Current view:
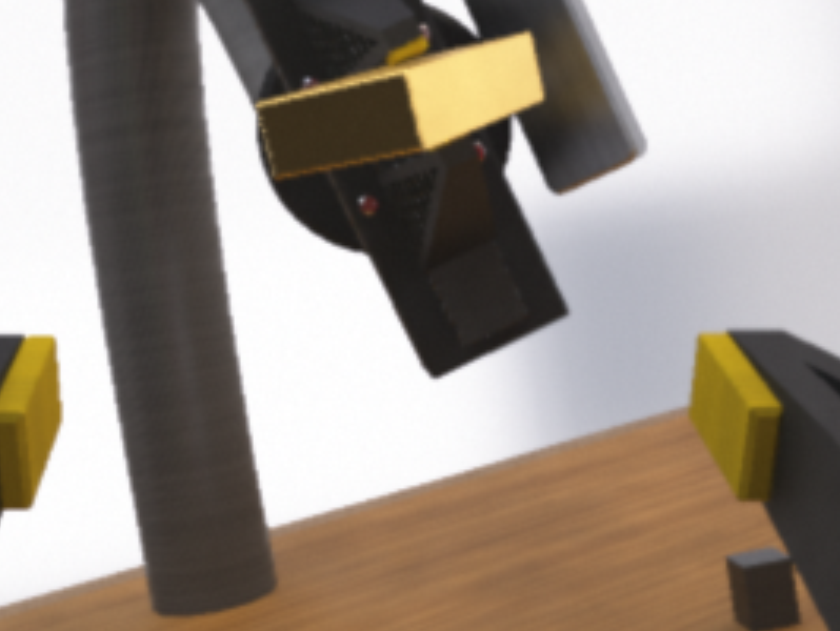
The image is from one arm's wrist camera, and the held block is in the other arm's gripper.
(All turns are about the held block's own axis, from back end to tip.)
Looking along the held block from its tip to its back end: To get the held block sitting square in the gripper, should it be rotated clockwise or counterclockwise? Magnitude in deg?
13° counterclockwise
